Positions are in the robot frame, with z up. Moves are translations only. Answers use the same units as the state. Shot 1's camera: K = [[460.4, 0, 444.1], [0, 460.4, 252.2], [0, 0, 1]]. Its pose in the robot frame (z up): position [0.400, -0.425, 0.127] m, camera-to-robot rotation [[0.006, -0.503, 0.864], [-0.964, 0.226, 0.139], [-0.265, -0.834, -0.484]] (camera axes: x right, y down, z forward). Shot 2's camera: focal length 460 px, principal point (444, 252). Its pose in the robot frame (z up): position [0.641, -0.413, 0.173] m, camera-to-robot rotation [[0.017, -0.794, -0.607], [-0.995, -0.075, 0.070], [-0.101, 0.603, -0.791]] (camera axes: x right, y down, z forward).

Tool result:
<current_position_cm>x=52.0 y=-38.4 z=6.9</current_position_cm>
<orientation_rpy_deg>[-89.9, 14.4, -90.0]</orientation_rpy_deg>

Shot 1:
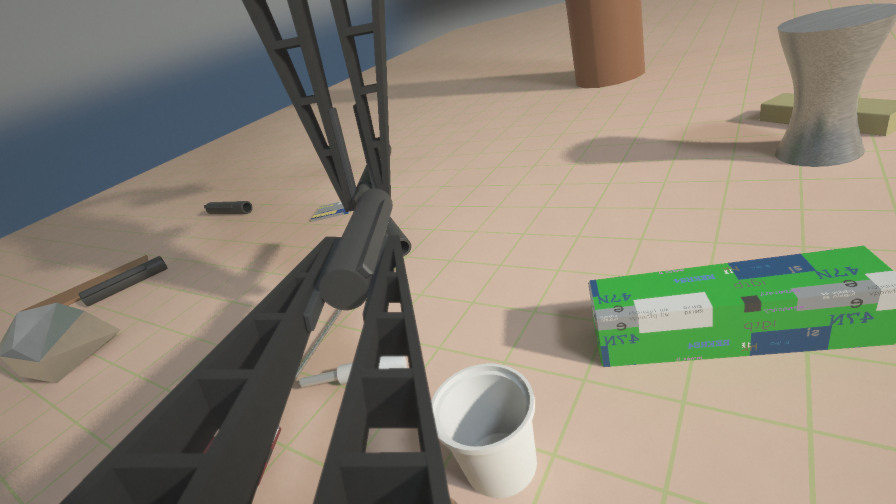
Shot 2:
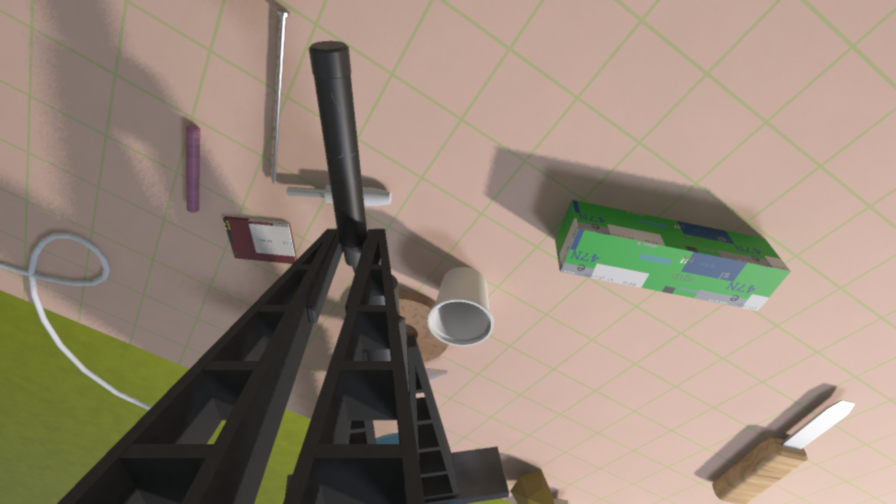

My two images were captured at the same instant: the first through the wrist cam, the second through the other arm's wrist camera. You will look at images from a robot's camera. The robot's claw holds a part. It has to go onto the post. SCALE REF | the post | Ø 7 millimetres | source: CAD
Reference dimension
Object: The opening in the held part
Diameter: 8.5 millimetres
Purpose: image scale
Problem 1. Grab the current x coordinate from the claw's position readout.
52.0
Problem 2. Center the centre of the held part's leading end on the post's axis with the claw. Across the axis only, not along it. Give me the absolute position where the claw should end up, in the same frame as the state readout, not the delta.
x=52.0 y=-37.8 z=6.9
